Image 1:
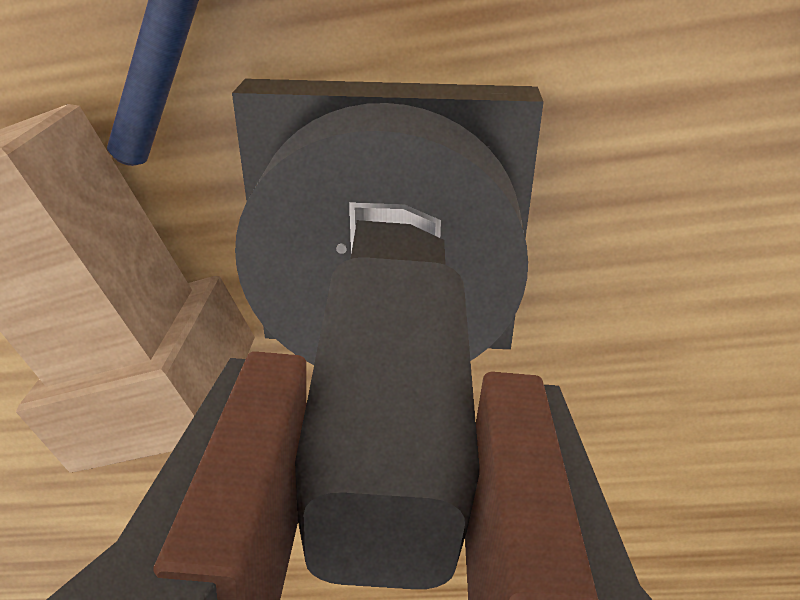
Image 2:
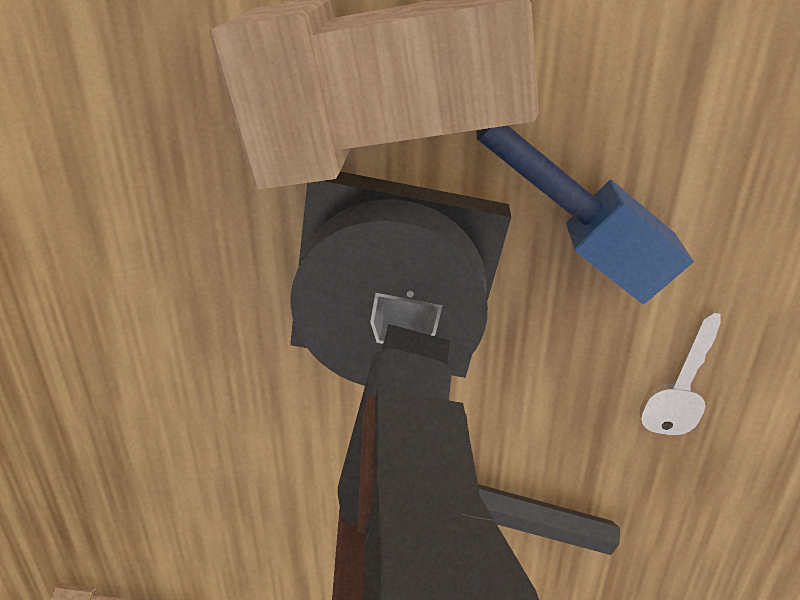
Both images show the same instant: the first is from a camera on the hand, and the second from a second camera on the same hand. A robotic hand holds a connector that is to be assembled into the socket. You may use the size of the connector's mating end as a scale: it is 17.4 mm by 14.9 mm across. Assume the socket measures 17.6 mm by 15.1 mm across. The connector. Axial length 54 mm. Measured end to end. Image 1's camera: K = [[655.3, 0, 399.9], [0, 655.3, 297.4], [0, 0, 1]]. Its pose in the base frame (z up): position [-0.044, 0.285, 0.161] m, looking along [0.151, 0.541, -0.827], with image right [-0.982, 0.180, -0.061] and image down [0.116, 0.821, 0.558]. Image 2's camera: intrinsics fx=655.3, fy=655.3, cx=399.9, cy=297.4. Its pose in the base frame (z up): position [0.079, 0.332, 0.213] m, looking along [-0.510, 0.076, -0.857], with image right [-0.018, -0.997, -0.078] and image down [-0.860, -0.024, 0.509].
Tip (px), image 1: [398, 265]
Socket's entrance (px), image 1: [395, 250]
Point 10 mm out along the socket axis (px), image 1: [391, 277]
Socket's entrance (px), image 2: [404, 323]
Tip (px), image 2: [412, 352]
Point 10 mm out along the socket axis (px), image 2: [401, 342]
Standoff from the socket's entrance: 11.7 mm
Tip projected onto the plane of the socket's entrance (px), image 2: [415, 329]
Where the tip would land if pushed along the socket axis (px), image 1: [402, 233]
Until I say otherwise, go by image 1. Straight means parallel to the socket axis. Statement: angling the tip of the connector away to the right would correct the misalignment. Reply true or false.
true
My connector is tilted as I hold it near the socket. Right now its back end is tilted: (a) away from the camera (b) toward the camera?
a
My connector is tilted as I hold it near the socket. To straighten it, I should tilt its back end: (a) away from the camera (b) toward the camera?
b
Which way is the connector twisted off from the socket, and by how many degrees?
Clockwise, 3.5°
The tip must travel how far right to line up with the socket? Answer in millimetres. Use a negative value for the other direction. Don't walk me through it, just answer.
-0.9
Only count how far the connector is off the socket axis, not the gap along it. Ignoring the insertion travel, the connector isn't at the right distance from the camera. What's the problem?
It's too close to the camera.
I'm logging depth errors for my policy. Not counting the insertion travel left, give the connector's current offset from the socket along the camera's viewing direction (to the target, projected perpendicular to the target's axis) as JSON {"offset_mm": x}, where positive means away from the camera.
{"offset_mm": -3.8}
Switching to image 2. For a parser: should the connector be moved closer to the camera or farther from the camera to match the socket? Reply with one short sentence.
It should be moved closer to the camera.
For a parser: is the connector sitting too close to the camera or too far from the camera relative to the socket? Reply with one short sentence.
It is too far from the camera.
